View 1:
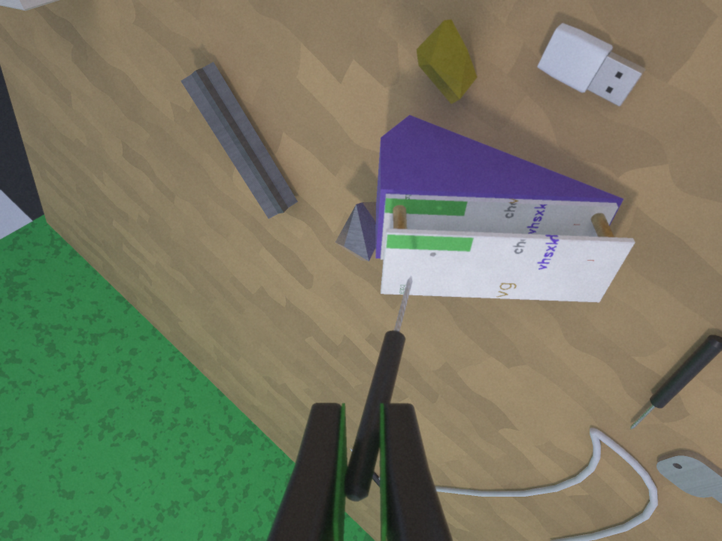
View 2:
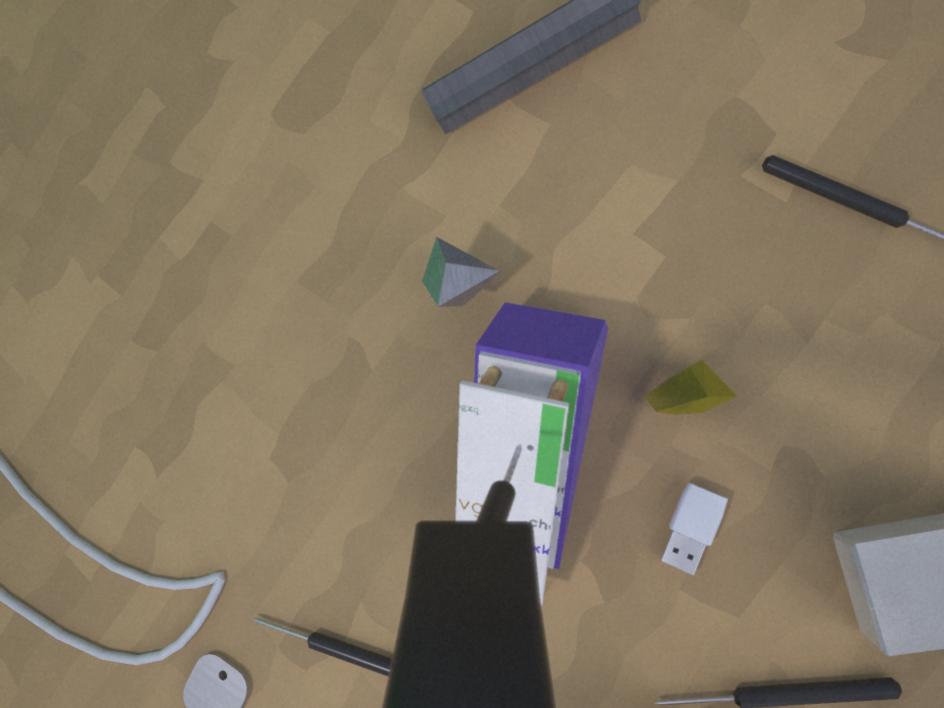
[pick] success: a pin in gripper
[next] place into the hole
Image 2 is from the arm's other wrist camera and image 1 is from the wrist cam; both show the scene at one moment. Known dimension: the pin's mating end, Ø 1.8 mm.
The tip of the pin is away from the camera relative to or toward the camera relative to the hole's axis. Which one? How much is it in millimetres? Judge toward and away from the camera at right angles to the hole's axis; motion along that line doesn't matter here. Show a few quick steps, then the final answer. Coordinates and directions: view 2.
View 2: leading end at [520, 444], hole at [530, 448]
View 1: leading end at [411, 275], hole at [433, 254]
Let g be the gap along the axis, d the offset away from view 2's camera, and s the offset to the right in view 2
s ≈ -3.0 mm
In view 2 it looks 0.2 mm out along the axis: 0.63 g + 0.77 d + 0.01 s = 0.2
In view 1 it looks -8.2 mm across the axis (right is positive): 0.9 d + 0.43 s = -8.2
Solving: g = 9.7 mm, d = -7.7 mm
Final answer: 7.7 mm toward
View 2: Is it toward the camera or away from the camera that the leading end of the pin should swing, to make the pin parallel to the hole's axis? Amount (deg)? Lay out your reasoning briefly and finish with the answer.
If it were straight, the pin would be seen about 39° from end-on
It's seen about 26° from end-on
Its tail end leans 39 - 26 = 13° toward the camera, so its leading end points away from the camera
Final answer: 13° toward
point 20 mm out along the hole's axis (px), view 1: [437, 297]
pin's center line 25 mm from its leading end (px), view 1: [397, 328]
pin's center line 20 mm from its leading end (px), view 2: [508, 476]
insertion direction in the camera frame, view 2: [0.32, -0.47, 0.82]
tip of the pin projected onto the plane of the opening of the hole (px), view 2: [529, 425]
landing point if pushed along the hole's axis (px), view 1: [410, 255]
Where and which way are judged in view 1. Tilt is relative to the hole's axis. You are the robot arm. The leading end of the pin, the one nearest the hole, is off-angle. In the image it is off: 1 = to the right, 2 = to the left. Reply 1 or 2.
1
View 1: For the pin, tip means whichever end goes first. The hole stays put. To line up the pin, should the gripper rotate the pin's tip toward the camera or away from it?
Rotate the tip 7° toward the camera.
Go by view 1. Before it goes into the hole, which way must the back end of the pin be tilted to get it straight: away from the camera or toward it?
The back end must be tilted 7° away from the camera.
